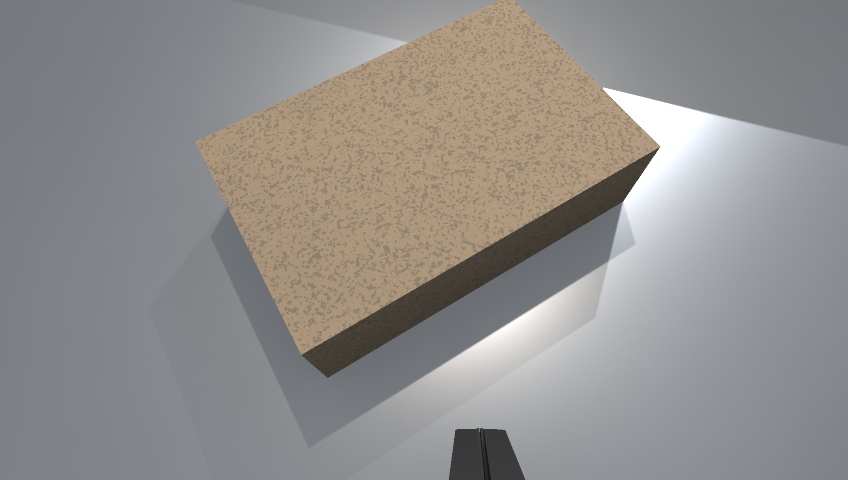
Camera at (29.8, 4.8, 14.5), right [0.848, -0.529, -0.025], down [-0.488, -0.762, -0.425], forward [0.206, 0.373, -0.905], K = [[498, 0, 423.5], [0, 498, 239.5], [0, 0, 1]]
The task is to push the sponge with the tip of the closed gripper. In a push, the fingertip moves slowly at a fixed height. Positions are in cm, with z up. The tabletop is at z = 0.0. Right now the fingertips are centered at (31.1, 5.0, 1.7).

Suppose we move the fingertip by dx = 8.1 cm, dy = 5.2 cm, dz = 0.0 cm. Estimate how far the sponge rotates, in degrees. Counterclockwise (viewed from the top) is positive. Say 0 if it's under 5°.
16

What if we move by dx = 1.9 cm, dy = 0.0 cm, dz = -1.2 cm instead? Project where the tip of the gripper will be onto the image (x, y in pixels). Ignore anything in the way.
(534, 398)

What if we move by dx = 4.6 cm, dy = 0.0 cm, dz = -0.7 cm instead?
(616, 340)

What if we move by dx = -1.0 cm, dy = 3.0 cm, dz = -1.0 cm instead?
(384, 358)

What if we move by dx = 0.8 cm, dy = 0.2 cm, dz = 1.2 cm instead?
(507, 403)
